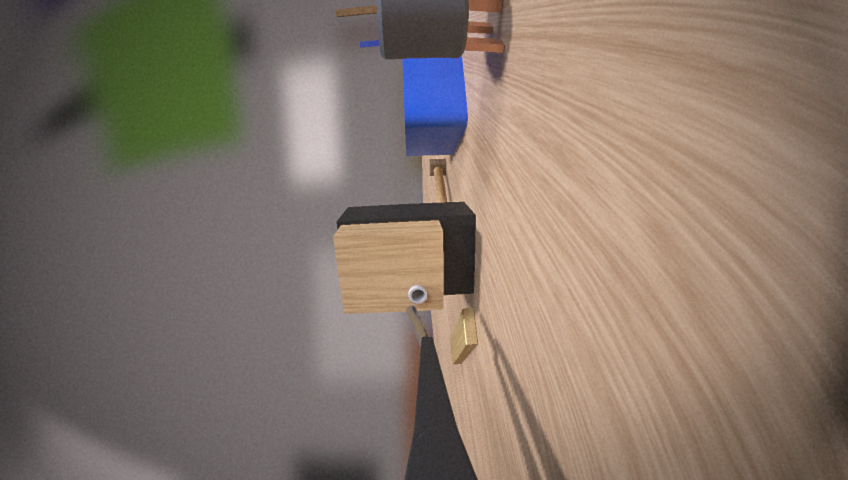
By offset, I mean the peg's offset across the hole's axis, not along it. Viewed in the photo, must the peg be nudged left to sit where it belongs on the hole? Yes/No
No

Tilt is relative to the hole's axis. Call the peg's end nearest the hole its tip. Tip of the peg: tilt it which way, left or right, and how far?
11° to the right

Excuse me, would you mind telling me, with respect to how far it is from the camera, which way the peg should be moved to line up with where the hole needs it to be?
Nearer the camera
